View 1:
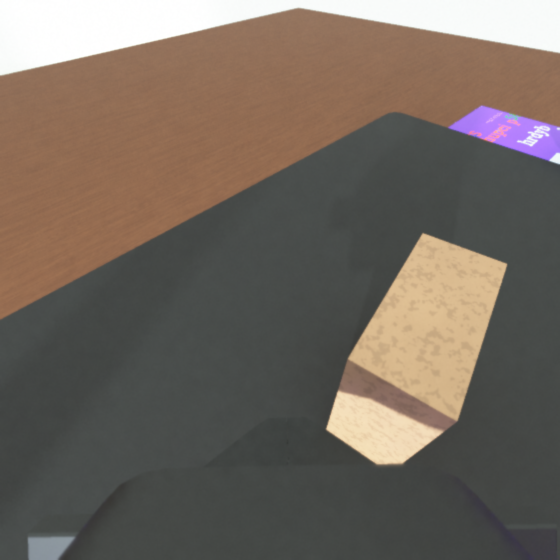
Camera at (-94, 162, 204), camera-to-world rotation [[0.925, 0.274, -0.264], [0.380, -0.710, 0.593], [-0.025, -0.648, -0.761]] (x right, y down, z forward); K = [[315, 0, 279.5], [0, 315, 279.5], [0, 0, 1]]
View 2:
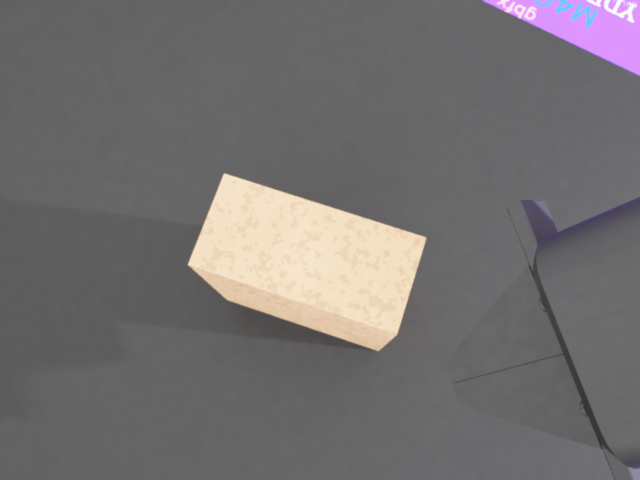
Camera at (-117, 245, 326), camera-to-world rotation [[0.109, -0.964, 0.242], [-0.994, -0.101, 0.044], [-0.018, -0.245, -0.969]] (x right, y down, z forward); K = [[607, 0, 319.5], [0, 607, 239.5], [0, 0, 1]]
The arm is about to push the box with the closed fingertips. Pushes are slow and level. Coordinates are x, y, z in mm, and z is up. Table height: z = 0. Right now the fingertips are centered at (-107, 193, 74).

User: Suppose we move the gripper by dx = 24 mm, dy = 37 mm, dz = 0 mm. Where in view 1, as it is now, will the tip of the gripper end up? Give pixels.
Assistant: (369, 370)

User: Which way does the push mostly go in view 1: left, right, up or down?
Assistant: right

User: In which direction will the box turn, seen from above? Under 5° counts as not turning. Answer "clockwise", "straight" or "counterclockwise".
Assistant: straight

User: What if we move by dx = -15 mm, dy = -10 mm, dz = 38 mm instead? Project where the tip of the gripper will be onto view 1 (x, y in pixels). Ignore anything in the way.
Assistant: (226, 409)

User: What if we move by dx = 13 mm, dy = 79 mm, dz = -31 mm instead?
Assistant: (355, 324)

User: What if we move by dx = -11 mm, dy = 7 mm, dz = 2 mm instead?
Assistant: (268, 402)

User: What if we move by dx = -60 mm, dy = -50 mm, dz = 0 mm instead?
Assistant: (69, 510)

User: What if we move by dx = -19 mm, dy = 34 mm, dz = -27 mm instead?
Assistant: (277, 370)

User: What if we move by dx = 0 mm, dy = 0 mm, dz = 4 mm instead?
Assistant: (287, 430)

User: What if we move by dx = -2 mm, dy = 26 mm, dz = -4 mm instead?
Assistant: (303, 375)

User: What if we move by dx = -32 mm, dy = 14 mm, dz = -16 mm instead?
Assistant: (235, 387)
